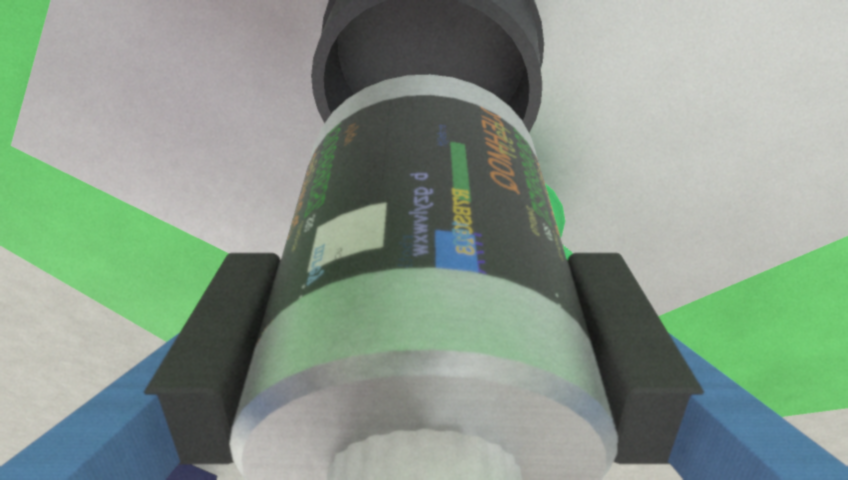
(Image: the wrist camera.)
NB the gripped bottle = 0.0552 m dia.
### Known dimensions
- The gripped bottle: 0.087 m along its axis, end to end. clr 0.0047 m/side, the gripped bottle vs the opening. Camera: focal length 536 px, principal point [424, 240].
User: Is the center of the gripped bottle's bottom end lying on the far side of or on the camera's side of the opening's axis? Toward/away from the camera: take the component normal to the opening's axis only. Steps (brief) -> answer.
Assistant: Leading end at [424, 176], opening at [425, 97]
Gap along the axis ≈ 45.6 mm
Pushed straight in, it lands at [436, 76]
Its miss has a component of 23.0 px towards the camera
Scale that way ≈ 2.82 px/mm
Offset = 23.0 / 2.82 = 8.2 mm
So: Camera's side
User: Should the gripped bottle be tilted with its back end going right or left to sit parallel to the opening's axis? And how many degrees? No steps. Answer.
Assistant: 4° left
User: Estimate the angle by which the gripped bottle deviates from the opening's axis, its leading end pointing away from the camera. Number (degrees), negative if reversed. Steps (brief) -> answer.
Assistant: Leading end at [424, 176]
50 mm back along its center line: [424, 338]
If it were straight, that would be at [401, 356]
The difference has a component of 18.2 px towards the camera
At about 2.77 px/mm, that's 18.2 / 2.77 = 6.6 mm
Its back end leans asin(6.6 / 50) = 8° that way, so its leading end points away from the camera
So: 8
